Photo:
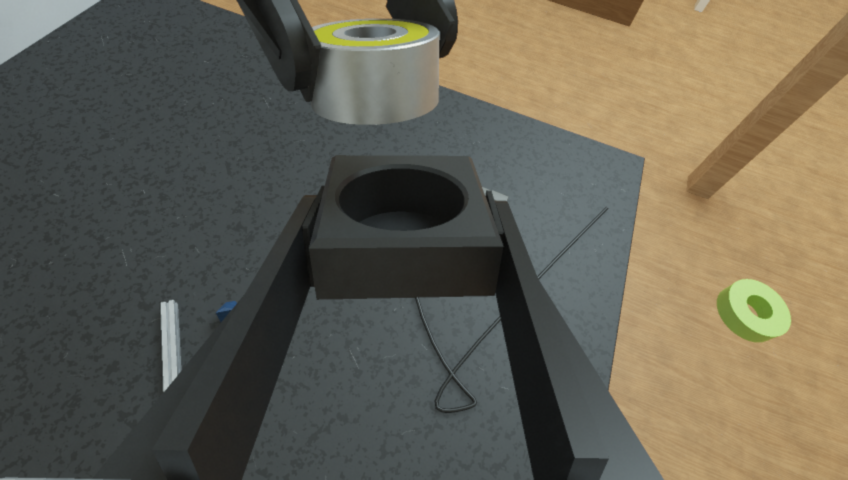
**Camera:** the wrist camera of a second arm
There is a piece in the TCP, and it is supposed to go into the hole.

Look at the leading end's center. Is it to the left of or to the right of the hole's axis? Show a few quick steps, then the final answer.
Leading end at (375, 99), hole at (402, 193)
Gap along the axis ≈ 24.0 mm
Pushed straight in, it lands at (377, 173)
Its miss has a component of 24.1 px to the left
Scale that way ≈ 3.18 px/mm
Offset = 24.1 / 3.18 = 7.6 mm
=> left
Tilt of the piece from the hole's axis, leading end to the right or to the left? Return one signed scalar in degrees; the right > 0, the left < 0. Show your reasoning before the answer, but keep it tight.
Leading end at (375, 99)
10 mm back along its center line: (372, 64)
If it were straight, that would be at (374, 64)
The difference has a component of 1.6 px to the left
At about 3.58 px/mm, that's 1.6 / 3.58 = 0.4 mm
Its back end leans asin(0.4 / 10) = 2° that way, so its leading end points to the right
=> 2
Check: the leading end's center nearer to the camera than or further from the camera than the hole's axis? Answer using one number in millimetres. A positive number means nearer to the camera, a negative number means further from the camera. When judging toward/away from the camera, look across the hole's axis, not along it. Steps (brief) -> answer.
Leading end at (375, 99), hole at (402, 193)
Gap along the axis ≈ 24.0 mm
Pushed straight in, it lands at (377, 173)
Its miss has a component of 19.9 px further from the camera
Scale that way ≈ 1.51 px/mm
Offset = 19.9 / 1.51 = 13.2 mm
=> -13.2
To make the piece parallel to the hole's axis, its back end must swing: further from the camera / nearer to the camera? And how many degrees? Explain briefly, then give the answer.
Leading end at (375, 99)
10 mm back along its center line: (372, 64)
If it were straight, that would be at (374, 64)
The difference has a component of 0.2 px nearer to the camera
At about 0.91 px/mm, that's 0.2 / 0.91 = 0.2 mm
Its back end leans asin(0.2 / 10) = 1° that way, so its leading end points further from the camera
=> further, 1 degree
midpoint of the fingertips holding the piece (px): (380, 62)
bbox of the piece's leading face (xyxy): [311, 80, 438, 124]
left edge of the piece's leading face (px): (311, 101)
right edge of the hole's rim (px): (464, 192)
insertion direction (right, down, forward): [-0.04, 0.81, 0.58]
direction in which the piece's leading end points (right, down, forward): [0.01, 0.80, 0.60]
